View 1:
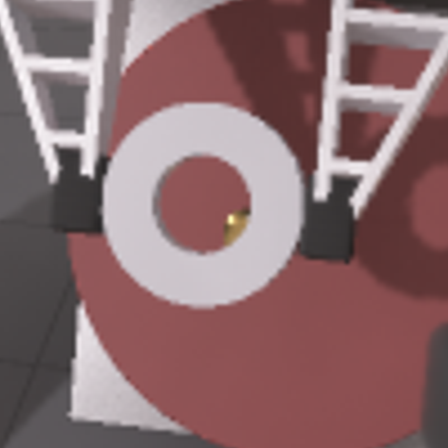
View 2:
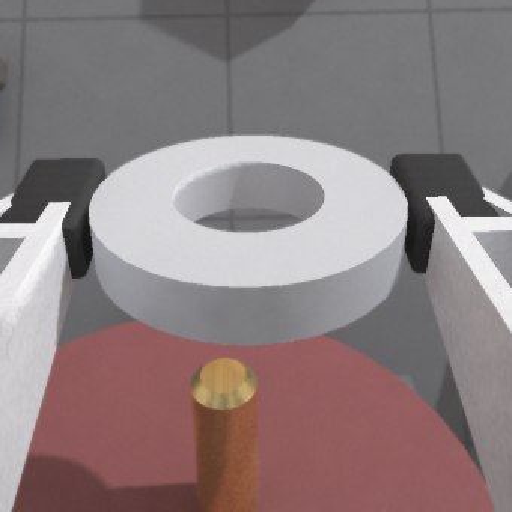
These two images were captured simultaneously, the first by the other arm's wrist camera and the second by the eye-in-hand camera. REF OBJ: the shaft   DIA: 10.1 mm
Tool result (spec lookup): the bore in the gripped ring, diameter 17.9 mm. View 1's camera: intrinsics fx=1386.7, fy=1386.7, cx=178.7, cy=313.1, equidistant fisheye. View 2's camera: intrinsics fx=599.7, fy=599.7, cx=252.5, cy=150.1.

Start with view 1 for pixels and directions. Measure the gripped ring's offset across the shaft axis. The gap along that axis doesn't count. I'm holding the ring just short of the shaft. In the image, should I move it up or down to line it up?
down

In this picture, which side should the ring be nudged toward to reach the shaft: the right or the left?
It should be nudged toward the right.
